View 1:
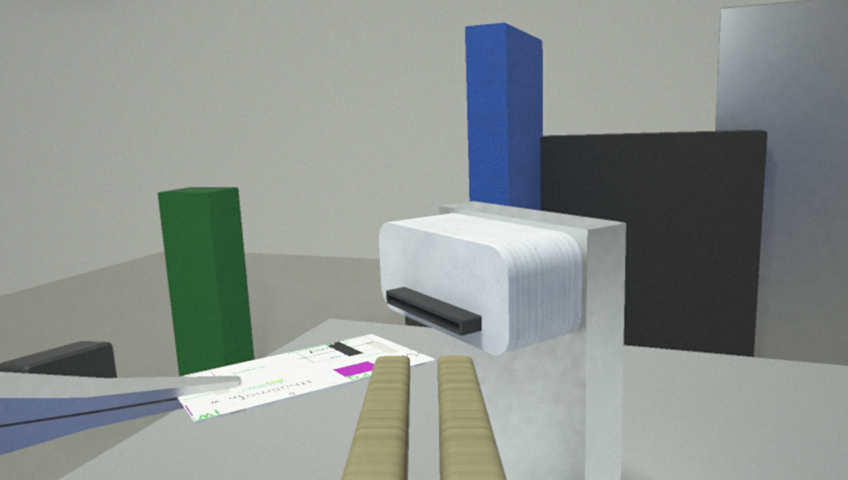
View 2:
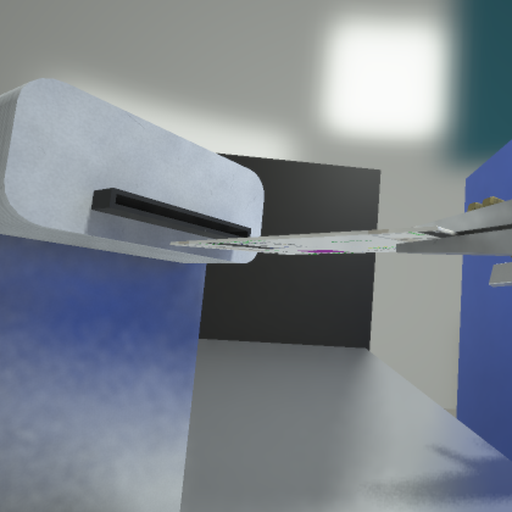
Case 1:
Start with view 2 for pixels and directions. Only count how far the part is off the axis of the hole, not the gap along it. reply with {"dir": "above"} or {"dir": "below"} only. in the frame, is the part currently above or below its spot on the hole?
{"dir": "below"}
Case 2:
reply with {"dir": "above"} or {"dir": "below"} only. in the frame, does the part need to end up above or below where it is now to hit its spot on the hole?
{"dir": "above"}
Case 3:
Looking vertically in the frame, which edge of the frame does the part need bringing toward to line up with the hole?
The top edge
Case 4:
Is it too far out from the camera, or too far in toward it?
Too far out from the camera, 6 mm.
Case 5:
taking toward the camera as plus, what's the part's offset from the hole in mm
-6 mm
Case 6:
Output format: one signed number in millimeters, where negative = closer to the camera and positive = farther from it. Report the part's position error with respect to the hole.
6
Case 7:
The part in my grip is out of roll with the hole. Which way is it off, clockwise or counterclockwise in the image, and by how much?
Counterclockwise, by 6°.
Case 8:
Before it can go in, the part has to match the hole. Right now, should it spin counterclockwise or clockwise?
clockwise
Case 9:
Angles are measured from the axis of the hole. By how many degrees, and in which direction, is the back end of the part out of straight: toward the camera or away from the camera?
2°, toward the camera
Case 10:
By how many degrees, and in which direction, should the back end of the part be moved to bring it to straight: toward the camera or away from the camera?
2°, away from the camera
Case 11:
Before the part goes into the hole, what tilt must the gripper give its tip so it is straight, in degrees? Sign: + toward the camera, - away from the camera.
+2°
